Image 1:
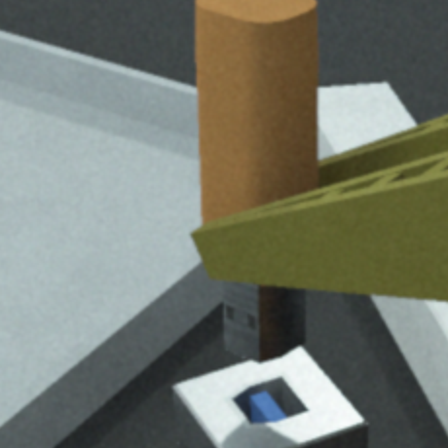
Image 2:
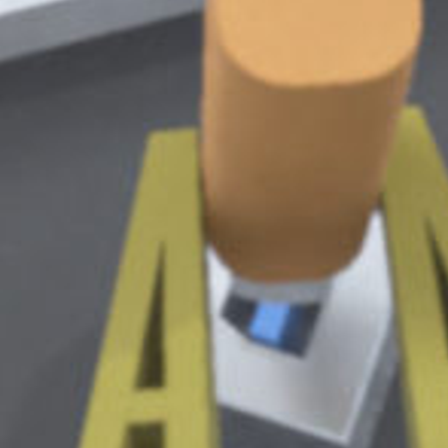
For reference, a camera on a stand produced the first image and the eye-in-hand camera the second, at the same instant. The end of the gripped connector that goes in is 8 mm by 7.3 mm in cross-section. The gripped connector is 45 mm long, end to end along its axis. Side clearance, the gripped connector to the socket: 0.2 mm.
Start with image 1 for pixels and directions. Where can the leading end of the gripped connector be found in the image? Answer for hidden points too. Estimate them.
(261, 346)
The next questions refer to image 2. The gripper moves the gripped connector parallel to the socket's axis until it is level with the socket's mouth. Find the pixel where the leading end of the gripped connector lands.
(279, 284)
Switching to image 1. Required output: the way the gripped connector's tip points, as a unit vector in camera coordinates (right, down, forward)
[-0.01, 0.90, 0.44]
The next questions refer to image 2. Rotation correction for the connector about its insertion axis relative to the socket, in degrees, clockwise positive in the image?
+24
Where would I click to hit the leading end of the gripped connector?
(275, 255)
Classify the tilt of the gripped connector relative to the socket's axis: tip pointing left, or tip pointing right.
Left
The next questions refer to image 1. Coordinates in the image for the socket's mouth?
(268, 402)
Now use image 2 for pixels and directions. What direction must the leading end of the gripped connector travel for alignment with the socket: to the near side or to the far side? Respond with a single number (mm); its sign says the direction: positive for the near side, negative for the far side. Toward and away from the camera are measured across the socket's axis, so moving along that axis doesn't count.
1.0
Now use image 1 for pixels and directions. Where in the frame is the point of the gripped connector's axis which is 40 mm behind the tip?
(256, 41)
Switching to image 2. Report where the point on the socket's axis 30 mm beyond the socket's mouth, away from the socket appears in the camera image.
(256, 170)
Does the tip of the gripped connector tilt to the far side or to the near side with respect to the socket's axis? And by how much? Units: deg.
Near side, 2°
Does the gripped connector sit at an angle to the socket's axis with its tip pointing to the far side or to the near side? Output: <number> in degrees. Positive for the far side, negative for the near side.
-2
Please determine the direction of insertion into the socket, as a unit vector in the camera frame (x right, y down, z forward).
[0.12, 0.28, 0.95]
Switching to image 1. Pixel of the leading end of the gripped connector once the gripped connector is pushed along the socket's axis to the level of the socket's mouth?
(264, 397)
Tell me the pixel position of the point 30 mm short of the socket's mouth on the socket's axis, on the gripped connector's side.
(257, 197)
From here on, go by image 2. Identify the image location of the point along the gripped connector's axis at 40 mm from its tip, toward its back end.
(309, 15)
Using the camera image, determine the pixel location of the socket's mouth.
(275, 297)
